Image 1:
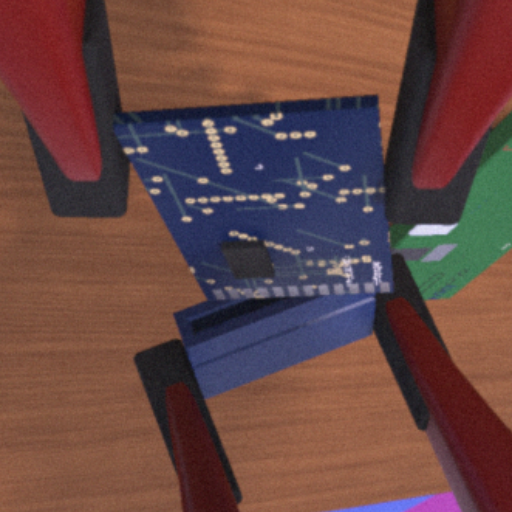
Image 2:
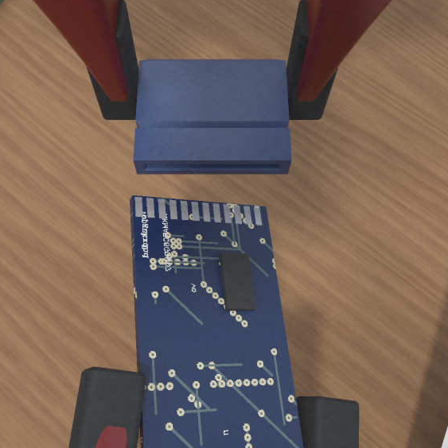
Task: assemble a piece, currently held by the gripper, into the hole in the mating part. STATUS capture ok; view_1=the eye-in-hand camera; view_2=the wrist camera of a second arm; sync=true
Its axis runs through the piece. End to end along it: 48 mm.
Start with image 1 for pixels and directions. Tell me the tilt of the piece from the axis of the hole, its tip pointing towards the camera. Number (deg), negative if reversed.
-4

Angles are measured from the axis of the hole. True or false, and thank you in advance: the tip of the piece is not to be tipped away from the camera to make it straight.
True

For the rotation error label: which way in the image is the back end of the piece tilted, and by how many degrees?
Left, 5°

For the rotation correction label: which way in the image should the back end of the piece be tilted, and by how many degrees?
Right, 5°

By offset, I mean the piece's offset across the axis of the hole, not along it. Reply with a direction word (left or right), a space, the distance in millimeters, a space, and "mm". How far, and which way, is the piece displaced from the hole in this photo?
right 3 mm

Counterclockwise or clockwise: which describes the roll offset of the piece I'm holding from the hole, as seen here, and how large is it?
Clockwise, 22°.

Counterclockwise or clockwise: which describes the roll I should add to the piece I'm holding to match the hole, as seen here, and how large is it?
Counterclockwise, 22°.

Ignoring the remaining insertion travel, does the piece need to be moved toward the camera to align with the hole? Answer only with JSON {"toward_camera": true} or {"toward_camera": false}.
{"toward_camera": false}

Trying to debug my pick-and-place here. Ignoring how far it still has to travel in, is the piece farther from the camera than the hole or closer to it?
Closer
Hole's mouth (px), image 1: (275, 294)
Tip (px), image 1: (299, 290)
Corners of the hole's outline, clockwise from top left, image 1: (190, 320), (354, 256), (359, 268), (194, 331)
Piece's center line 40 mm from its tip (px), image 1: (255, 150)
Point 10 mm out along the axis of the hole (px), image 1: (271, 263)
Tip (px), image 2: (200, 202)
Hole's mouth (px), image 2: (212, 167)
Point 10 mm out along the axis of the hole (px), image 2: (212, 216)
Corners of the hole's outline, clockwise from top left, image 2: (144, 165), (280, 165), (278, 169), (146, 169)
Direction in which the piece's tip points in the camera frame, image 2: [-0.10, -0.90, 0.42]
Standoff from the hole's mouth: 9 mm
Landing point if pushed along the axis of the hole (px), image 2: (200, 155)
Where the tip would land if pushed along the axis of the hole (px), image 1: (301, 318)

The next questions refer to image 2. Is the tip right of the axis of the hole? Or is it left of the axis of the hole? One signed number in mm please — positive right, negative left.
-2
